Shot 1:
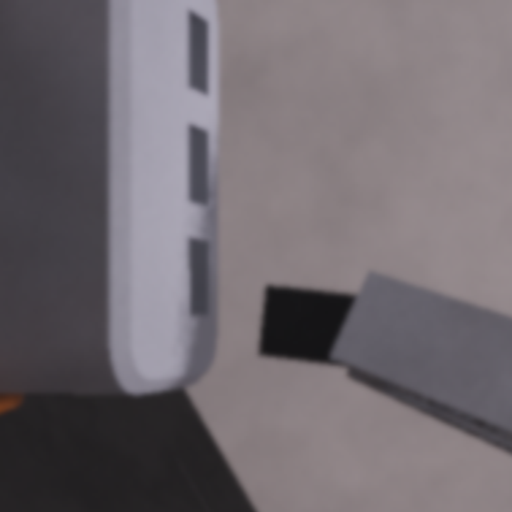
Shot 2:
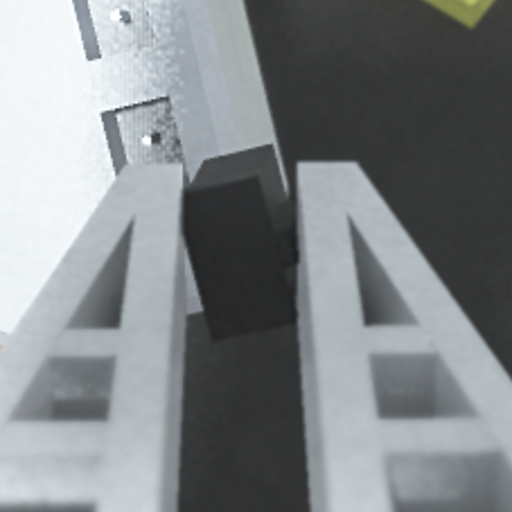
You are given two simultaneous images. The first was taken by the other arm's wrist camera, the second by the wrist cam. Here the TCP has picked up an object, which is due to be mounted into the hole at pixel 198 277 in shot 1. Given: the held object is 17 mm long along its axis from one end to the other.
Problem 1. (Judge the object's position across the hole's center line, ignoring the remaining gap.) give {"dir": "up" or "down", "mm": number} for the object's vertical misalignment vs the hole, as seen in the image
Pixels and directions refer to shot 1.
{"dir": "down", "mm": 5.3}
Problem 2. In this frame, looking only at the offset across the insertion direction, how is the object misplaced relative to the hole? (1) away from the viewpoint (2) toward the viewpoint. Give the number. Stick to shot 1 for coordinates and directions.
1
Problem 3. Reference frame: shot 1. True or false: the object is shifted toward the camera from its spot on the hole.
False
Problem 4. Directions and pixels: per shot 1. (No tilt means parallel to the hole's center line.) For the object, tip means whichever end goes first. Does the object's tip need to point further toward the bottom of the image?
Yes
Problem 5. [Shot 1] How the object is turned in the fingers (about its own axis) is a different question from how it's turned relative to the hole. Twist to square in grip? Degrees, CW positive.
+14°
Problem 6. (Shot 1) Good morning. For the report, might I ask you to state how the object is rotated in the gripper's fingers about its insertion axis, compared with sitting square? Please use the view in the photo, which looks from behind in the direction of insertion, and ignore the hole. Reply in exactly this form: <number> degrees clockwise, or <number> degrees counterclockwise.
14 degrees counterclockwise
